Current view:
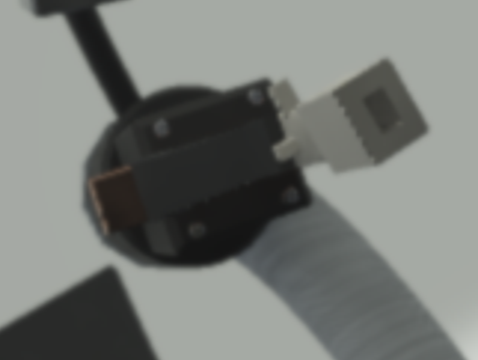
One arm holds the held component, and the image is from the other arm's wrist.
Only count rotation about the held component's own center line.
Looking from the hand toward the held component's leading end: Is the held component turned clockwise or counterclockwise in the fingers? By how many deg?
12° clockwise

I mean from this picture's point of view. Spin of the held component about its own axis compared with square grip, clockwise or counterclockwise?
counterclockwise
